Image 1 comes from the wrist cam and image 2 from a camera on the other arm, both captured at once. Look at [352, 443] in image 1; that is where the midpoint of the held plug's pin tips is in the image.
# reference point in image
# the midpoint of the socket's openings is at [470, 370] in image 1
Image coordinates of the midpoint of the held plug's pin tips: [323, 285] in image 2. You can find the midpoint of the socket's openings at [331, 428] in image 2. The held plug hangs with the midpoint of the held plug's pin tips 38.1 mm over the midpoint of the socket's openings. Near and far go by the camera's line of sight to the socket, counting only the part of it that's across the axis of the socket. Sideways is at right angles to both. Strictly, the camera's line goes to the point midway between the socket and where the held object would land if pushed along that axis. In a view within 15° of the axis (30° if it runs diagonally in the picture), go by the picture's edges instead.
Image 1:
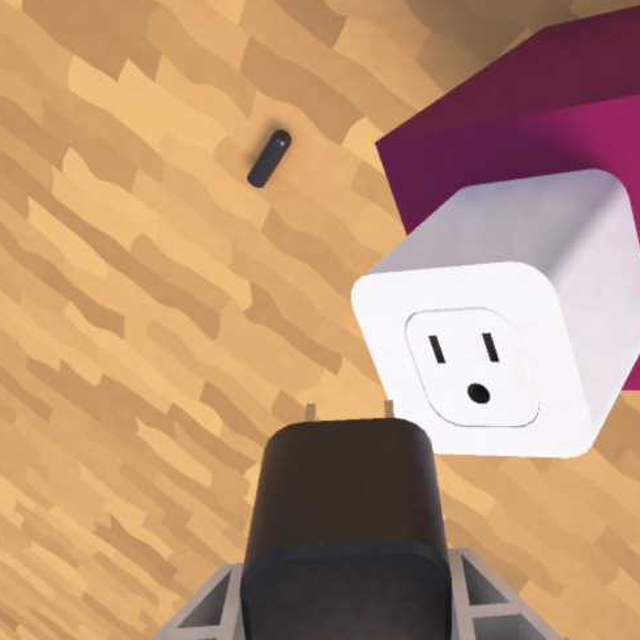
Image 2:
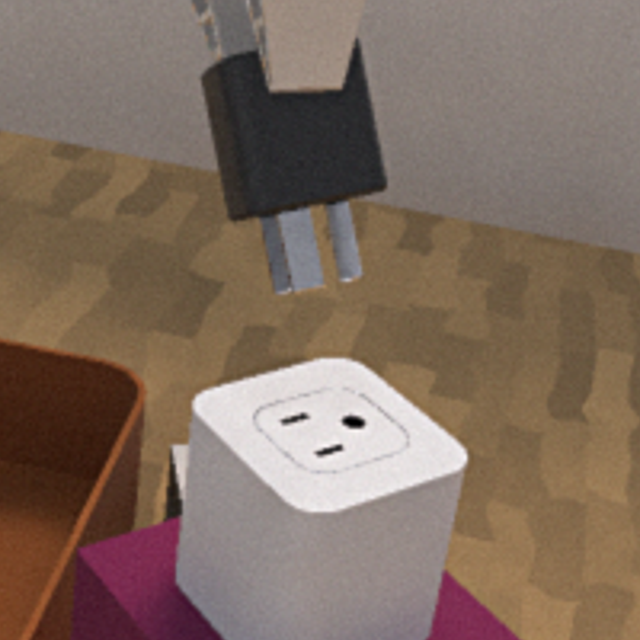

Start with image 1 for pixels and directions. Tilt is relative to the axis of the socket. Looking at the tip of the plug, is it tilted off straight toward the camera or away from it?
Away
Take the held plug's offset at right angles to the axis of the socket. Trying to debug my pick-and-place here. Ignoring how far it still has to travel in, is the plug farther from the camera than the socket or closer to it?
Closer
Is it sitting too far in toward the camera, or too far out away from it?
Too far in toward the camera
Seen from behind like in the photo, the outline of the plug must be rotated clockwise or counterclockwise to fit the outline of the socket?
counterclockwise
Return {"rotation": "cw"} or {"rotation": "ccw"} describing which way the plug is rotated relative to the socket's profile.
{"rotation": "cw"}
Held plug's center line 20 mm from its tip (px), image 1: [351, 514]
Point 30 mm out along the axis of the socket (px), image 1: [401, 459]
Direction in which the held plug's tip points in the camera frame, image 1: [-0.13, -0.42, 0.90]
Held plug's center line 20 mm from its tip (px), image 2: [303, 186]
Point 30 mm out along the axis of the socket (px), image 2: [350, 307]
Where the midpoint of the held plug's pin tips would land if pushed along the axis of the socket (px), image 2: [300, 444]
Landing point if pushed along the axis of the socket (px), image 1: [449, 330]
